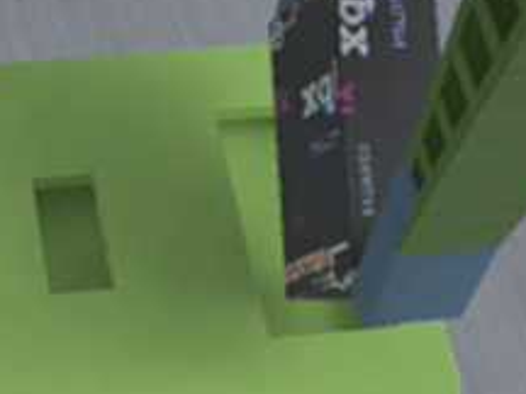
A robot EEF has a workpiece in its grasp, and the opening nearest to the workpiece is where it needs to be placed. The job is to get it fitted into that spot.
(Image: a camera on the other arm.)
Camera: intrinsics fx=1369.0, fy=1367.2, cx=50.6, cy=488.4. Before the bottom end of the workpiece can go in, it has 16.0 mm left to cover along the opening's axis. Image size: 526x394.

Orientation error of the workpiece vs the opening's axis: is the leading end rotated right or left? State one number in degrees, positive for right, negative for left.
-22

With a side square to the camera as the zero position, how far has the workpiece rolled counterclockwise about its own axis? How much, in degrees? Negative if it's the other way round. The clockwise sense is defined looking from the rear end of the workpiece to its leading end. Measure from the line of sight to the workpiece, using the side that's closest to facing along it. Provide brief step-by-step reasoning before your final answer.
Across its leading end, its midline runs from (316, 33) to (334, 297)
Square to the camera, that would run from (260, 44) to (389, 281)
So it's rolled about 28° clockwise
=> -28

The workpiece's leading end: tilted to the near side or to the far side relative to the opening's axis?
far side

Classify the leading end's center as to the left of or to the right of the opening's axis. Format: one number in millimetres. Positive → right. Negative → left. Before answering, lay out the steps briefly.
Leading end at (325, 164), opening at (303, 213)
Gap along the axis ≈ 16.0 mm
Pushed straight in, it lands at (309, 213)
Its miss has a component of 5.8 px right
Scale that way ≈ 4.61 px/mm
Offset = 5.8 / 4.61 = 1.3 mm
=> 1.3

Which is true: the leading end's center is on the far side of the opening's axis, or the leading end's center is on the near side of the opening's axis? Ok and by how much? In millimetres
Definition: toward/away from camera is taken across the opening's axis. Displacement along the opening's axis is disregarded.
0.7 mm to the far side

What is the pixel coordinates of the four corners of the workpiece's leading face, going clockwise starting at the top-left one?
(270, 29), (362, 36), (380, 297), (287, 296)

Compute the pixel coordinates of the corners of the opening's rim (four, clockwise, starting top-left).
(214, 110), (334, 101), (399, 326), (269, 338)

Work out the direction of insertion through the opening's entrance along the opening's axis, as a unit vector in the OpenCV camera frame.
[-0.04, 0.45, 0.89]

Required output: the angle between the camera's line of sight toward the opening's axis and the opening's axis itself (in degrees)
40

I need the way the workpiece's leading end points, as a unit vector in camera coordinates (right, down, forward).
[-0.31, 0.07, 0.95]

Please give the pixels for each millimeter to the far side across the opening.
3.6

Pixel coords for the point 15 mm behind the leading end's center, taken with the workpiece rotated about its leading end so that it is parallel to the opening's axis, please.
(341, 114)
